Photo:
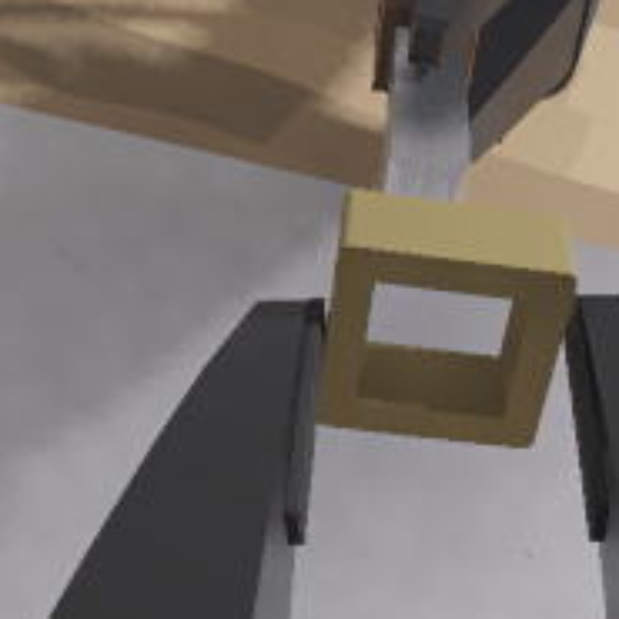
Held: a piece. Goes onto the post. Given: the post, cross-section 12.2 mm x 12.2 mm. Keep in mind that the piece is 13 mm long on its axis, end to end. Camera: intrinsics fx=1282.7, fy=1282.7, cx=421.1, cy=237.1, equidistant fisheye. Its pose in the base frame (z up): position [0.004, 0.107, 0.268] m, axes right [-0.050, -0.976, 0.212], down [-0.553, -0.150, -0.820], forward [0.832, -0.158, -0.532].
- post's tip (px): (424, 202)
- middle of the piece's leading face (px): (441, 292)
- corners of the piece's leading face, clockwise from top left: (345, 186), (570, 216), (526, 386), (321, 362)
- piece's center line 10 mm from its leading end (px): (441, 339)
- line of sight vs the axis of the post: 32 degrees
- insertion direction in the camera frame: [0.01, -0.56, 0.83]
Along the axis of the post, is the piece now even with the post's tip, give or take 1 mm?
no
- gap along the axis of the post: 26.0 mm
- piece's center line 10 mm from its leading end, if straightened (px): (441, 339)
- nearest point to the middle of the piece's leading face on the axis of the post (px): (423, 306)
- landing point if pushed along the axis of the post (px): (439, 189)
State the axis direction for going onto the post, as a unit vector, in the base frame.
[1.00, -0.05, 0.02]
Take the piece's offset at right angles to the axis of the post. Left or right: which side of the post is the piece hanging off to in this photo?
right
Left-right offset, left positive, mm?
-2.3 mm
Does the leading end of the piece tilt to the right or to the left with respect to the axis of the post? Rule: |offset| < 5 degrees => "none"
none
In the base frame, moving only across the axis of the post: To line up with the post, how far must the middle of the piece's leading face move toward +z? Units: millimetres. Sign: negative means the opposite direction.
-2.7
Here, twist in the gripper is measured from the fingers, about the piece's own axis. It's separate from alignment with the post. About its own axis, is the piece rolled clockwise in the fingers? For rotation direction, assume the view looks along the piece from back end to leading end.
yes
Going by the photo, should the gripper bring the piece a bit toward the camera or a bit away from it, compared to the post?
A bit away from the camera, 2.2 mm.
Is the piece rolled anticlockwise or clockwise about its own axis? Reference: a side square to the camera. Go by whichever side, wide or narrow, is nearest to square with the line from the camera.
clockwise
